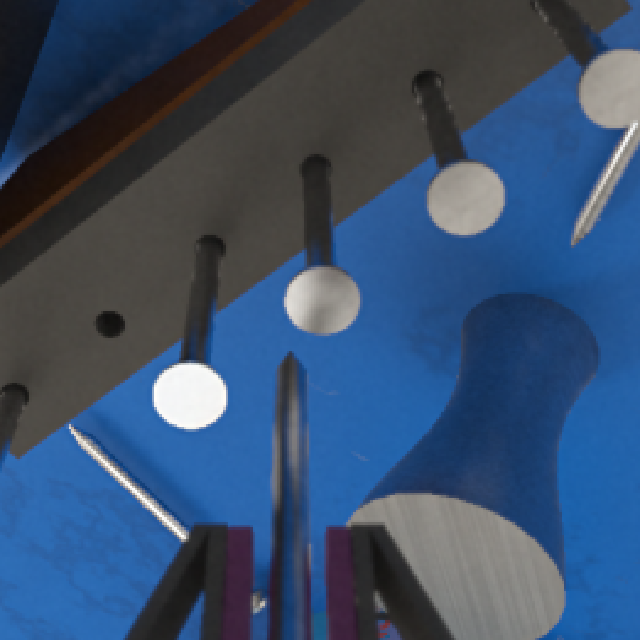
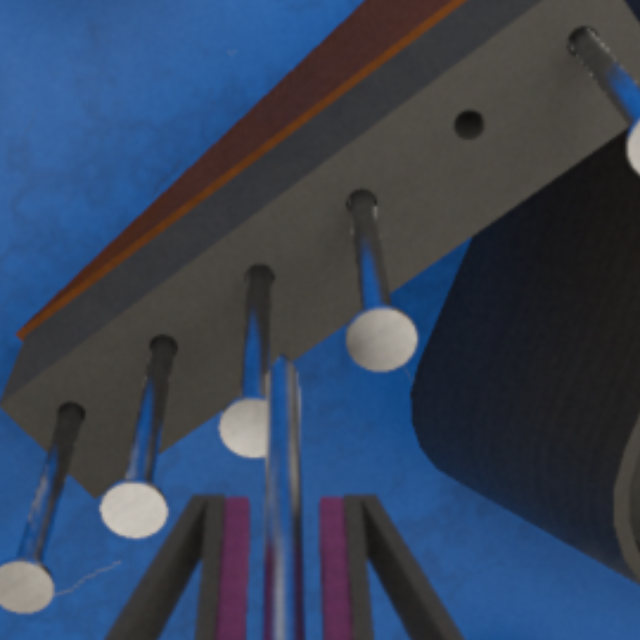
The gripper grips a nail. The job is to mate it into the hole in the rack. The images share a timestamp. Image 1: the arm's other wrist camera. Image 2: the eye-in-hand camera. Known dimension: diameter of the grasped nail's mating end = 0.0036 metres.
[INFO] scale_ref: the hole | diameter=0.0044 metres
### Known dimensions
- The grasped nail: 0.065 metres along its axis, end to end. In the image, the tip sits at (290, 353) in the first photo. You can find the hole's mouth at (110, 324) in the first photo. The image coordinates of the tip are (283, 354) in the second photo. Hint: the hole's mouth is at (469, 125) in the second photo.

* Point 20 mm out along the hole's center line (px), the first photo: (91, 391)
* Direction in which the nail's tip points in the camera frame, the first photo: [0.00, -0.45, 0.89]
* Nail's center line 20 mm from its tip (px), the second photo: (283, 444)
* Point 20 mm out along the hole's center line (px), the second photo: (489, 175)
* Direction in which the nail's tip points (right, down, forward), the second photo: [0.00, -0.43, 0.90]
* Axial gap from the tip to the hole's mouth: 39.0 mm
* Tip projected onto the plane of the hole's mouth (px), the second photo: (283, 226)
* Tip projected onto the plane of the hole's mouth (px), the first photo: (290, 224)
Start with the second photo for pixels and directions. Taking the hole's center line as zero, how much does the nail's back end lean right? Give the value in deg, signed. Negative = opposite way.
0
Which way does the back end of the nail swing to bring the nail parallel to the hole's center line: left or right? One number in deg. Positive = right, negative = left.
0
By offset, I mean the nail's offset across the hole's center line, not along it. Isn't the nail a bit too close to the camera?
No
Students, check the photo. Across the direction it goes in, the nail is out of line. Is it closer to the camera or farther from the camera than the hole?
Farther
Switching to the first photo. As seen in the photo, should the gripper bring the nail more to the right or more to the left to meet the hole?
It should bring it more to the left.
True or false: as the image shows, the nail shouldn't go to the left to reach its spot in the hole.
False
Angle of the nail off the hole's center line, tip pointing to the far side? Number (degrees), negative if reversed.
-1
